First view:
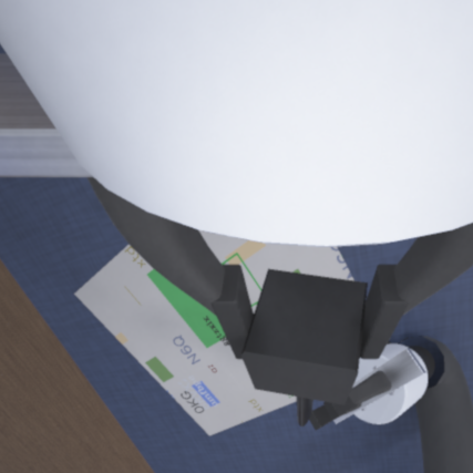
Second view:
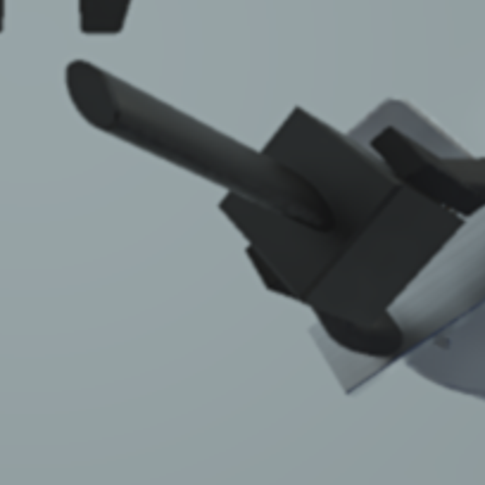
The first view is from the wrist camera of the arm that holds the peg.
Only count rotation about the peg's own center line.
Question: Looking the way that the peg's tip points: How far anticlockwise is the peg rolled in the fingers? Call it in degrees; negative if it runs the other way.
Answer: -11
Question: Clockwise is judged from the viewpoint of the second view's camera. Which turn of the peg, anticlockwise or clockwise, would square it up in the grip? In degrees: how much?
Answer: clockwise, 11°
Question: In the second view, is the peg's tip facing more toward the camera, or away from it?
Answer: toward
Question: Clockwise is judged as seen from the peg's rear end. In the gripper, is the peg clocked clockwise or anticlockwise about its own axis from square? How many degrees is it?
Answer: clockwise, 11°
